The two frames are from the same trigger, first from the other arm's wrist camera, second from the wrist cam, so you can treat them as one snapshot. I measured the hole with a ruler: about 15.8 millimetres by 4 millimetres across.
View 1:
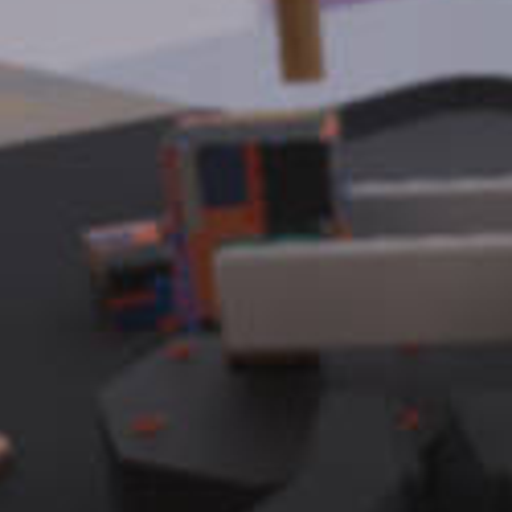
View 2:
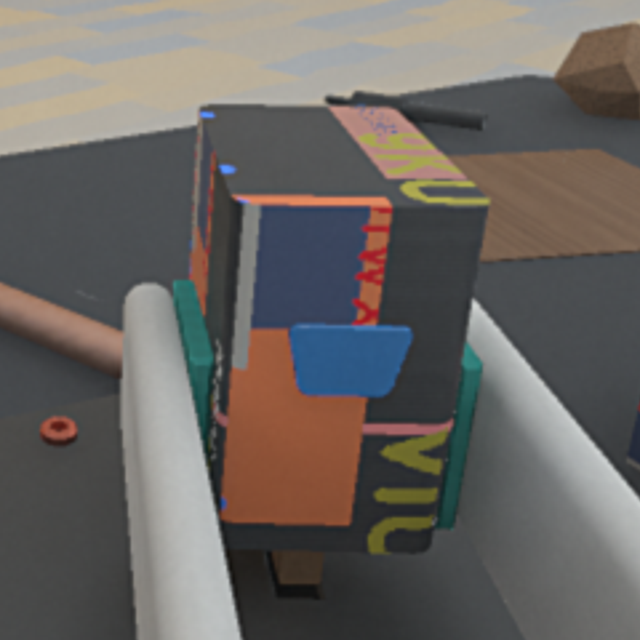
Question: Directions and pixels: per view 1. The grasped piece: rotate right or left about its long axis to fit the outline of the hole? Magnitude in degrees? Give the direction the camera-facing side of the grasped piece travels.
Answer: 0°
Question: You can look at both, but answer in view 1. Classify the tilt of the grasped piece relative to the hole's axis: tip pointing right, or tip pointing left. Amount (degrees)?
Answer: 0°
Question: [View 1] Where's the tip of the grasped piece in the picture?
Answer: (273,359)
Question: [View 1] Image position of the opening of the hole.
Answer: (274,364)
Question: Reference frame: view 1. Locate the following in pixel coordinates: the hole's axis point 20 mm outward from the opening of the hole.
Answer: (263,253)
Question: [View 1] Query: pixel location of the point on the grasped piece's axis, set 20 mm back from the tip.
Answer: (263,247)
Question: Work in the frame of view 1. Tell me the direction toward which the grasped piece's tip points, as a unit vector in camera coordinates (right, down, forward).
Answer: [0.08, 0.93, 0.35]
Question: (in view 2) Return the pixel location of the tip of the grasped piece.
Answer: (284,530)
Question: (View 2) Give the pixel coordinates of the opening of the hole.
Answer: (283,538)
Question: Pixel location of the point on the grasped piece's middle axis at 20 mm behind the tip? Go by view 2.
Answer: (302,356)
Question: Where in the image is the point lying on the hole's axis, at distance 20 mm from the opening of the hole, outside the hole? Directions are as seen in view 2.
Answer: (300,364)
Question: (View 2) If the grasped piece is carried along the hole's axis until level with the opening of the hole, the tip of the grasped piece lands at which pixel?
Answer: (283,538)
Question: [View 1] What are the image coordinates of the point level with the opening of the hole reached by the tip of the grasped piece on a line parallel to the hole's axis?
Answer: (274,364)
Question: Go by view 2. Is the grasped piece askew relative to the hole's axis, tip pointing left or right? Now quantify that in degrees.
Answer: 0°
